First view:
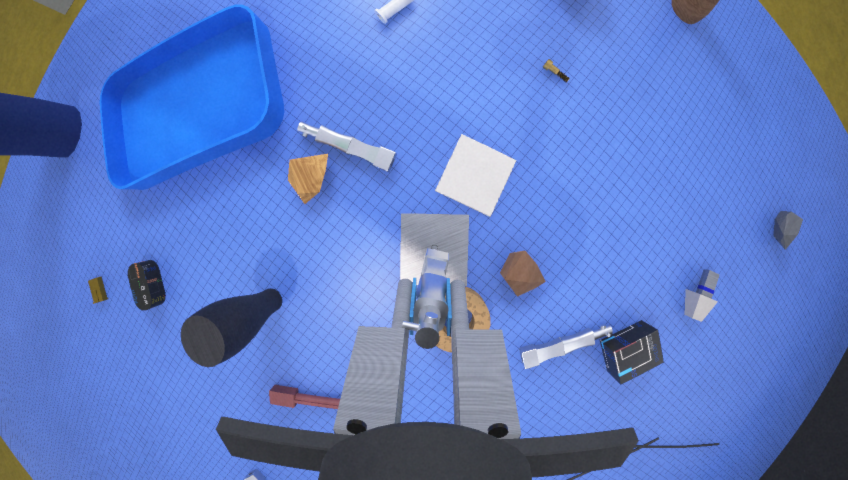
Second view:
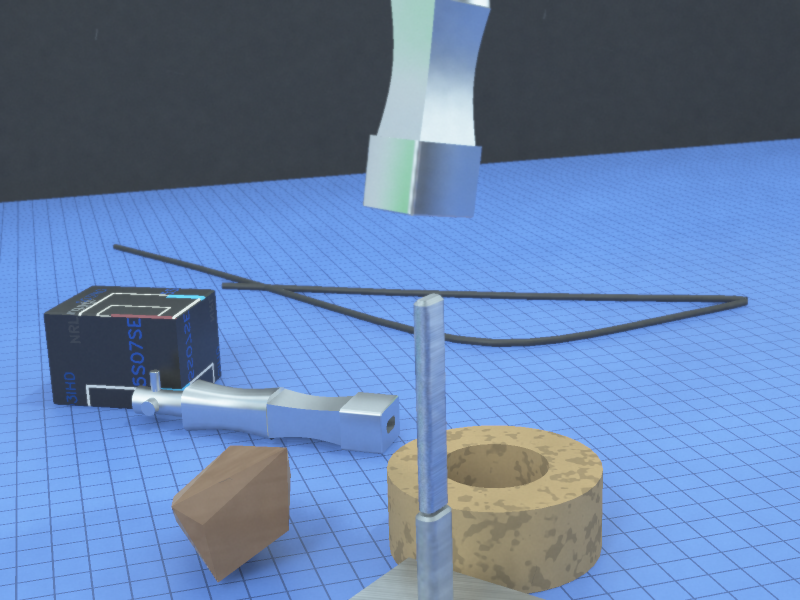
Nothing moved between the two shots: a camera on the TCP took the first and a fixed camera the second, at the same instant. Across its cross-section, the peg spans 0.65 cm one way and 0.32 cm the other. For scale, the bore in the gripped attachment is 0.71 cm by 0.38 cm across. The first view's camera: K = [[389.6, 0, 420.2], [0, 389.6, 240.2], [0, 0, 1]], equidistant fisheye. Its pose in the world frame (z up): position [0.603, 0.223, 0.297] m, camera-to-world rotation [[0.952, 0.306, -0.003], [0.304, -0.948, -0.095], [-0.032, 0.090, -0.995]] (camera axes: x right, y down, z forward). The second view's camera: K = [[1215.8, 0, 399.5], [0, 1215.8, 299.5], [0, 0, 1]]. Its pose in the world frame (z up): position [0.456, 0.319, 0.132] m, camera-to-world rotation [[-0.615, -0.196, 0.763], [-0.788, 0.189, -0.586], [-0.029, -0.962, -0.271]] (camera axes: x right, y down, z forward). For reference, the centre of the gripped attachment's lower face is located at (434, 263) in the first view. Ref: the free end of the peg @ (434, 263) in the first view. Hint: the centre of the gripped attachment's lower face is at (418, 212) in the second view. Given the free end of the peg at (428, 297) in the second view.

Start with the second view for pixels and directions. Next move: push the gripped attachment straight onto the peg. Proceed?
No. Tilt the gripped attachment's back end 7.5° left and 7.6° closer to the camera, pivoting on its leading end. Turn it 11.8° counterclockwise, as seen from its back end. Shift the gripped attachment 1.3 mm right and 1.9 mm farther from the camera. Then push it straight on.
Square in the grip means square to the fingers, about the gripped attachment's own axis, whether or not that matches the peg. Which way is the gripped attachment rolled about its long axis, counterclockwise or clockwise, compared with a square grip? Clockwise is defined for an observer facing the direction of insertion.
Clockwise
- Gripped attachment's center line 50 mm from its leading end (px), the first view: (430, 302)
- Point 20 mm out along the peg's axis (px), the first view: (434, 269)
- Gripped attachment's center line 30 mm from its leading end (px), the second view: (437, 31)
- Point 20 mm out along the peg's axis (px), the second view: (425, 183)
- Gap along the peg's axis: 15.4 mm
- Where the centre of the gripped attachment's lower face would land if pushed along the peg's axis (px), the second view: (420, 300)
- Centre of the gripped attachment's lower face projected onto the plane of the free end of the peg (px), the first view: (434, 259)
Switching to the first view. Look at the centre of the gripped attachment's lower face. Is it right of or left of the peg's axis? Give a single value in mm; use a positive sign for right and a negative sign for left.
0.1
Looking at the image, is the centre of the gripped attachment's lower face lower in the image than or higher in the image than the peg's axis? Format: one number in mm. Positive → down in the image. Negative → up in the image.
-2.3
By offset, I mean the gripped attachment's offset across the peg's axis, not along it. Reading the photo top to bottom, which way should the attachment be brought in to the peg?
Toward the bottom
